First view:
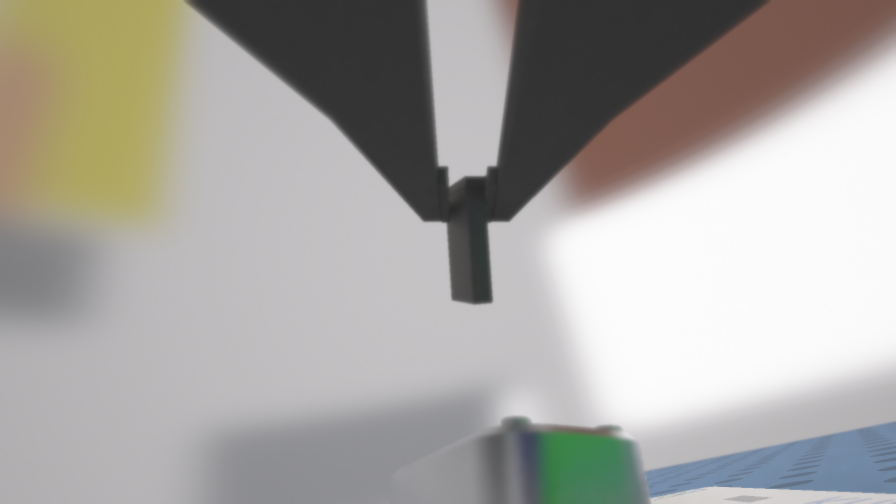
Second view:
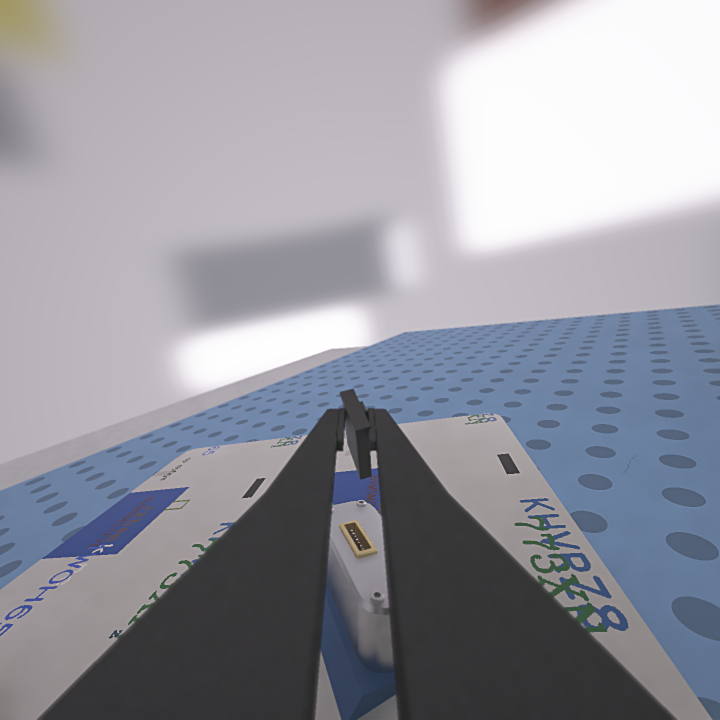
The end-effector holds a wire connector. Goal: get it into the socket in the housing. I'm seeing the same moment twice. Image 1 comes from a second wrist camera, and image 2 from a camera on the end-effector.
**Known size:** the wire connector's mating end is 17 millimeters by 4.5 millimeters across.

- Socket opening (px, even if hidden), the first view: (469, 452)
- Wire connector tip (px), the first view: (470, 301)
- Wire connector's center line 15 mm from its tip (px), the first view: (466, 235)
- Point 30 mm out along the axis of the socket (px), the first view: (467, 310)
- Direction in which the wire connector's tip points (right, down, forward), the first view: [0.06, 1.00, -0.03]
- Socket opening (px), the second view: (357, 535)
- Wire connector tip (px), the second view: (359, 459)
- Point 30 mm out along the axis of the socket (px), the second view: (357, 461)
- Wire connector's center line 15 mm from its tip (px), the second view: (356, 432)
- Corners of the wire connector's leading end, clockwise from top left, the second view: (347, 444), (358, 440), (372, 476), (360, 480)
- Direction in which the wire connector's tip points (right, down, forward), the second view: [0.06, 0.80, 0.60]
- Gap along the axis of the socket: 31.3 mm
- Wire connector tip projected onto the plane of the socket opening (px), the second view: (359, 538)
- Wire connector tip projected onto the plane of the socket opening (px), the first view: (473, 450)
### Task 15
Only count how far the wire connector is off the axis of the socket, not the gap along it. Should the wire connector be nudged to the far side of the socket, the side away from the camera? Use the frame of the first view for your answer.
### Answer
Yes
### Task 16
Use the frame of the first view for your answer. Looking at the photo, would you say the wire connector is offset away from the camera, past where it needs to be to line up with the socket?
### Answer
No
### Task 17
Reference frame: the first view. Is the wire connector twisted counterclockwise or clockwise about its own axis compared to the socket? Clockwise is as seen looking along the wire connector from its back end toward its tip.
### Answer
Clockwise
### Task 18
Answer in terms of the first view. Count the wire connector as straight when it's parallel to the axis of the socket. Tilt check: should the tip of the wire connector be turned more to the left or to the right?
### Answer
left
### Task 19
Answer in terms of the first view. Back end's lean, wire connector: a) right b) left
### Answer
b
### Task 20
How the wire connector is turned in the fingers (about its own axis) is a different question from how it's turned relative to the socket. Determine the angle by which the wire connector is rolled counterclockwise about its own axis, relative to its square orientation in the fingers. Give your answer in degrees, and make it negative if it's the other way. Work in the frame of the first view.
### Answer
17
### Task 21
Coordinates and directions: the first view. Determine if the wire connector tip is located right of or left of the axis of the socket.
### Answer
Right
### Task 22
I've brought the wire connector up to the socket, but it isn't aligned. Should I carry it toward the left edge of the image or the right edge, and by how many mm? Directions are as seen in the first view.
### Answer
The left edge, 0.8 mm
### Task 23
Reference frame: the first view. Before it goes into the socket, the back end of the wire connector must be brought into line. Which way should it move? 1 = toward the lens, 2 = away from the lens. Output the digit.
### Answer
2
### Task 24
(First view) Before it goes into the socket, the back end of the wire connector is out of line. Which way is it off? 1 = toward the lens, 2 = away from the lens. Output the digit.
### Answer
1
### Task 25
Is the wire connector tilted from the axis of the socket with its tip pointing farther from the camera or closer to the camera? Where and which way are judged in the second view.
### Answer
Farther
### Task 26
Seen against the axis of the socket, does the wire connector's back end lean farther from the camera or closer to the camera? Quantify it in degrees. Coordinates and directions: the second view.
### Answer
30° closer
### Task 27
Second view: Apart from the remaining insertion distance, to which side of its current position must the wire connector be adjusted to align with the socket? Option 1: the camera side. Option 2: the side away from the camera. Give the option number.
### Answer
2
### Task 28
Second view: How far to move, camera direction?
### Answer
1.6 mm away from the camera.
